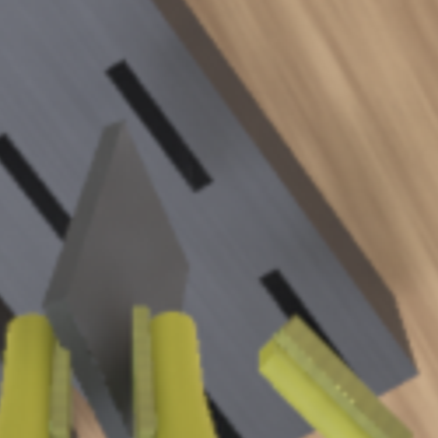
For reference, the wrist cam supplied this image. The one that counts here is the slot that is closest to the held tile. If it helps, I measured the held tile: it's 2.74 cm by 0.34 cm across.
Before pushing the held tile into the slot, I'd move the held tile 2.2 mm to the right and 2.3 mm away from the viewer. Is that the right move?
Not yet. That move goes the wrong way. Tilt the held tile's rear end 7° to the right, pivoting on its tip. Twist it 11° anticlockwise, as seen from its rear end. Move the held tile 2.2 mm to the right and 2.3 mm toward the viewer. Then guide it straight in.
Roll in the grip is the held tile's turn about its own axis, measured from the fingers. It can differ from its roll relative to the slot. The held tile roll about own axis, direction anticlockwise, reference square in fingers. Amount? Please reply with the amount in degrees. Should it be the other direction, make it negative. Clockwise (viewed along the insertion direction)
+23
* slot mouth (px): x=159, y=127
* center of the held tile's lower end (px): x=147, y=196
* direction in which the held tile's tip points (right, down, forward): [0.14, -0.32, 0.94]
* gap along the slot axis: 19.9 mm
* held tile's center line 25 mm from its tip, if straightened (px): x=148, y=282
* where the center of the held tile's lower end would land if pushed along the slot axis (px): x=147, y=139
